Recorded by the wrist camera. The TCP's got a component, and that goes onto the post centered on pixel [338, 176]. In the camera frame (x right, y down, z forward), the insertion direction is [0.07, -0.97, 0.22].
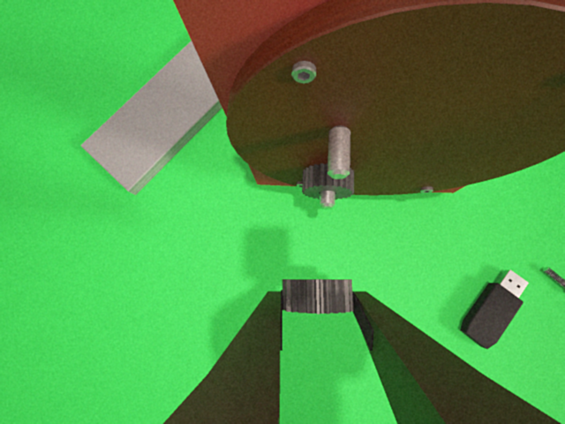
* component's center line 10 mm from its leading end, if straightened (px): (315, 307)
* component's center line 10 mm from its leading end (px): (317, 307)
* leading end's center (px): (316, 279)
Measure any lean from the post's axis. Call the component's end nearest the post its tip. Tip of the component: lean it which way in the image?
Right
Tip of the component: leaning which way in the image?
Left
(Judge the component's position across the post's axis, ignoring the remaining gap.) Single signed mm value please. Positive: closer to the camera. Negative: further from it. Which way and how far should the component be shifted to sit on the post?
14.4
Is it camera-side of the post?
No.
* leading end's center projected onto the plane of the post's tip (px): (320, 189)
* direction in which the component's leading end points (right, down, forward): [0.00, -0.97, 0.22]
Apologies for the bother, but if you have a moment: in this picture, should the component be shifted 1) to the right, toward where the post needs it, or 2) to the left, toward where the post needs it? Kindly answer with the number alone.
1
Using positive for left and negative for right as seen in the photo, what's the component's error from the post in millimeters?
+6.6 mm
